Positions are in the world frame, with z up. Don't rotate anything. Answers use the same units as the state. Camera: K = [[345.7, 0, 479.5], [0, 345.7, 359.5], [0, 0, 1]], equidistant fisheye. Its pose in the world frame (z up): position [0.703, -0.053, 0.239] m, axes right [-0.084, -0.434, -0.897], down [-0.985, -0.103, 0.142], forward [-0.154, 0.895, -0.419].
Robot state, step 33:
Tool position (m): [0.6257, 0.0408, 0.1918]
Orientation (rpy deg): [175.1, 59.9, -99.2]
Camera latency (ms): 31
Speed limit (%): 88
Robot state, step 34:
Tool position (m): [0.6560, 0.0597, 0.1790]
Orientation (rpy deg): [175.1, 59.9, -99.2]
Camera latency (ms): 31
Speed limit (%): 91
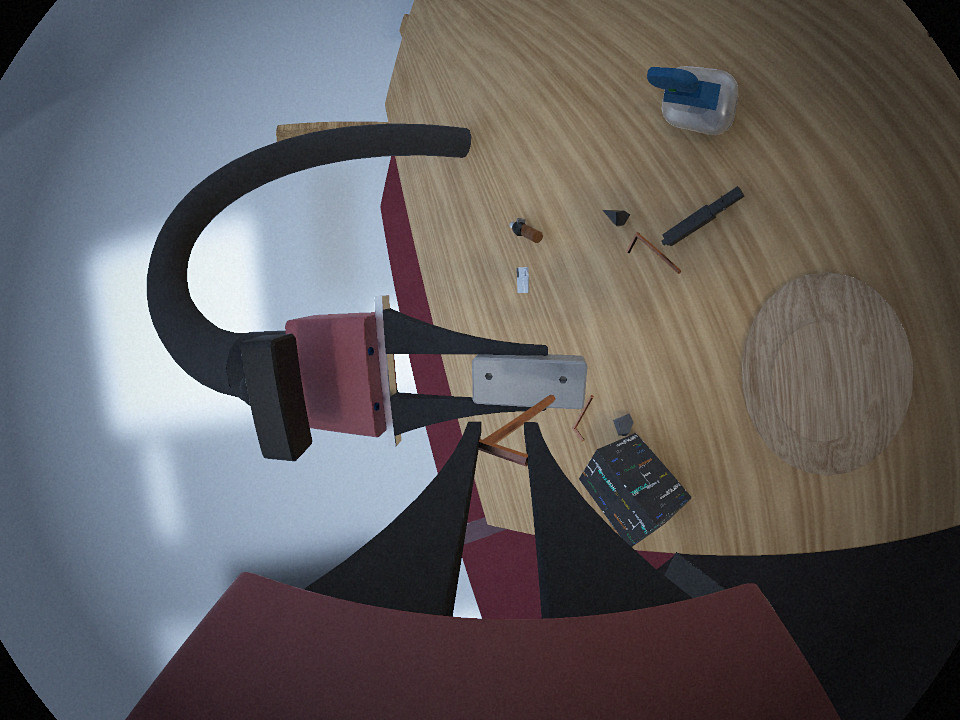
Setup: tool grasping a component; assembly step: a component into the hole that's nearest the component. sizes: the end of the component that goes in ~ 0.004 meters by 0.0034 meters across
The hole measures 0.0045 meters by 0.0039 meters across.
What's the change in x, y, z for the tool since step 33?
[0.0303, 0.0189, -0.0128]

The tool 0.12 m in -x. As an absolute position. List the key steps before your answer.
Now at [0.6560, 0.0597, 0.1790]
Move by [-0.1200, 0.0000, 0.0000]
x: 0.6560 - 0.1200 = 0.5360
y: 0.0597 + 0.0000 = 0.0597
z: 0.1790 + 0.0000 = 0.1790
Final answer: [0.5360, 0.0597, 0.1790]

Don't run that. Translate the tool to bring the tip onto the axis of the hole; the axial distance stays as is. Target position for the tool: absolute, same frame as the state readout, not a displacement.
[0.6580, 0.0560, 0.1745]
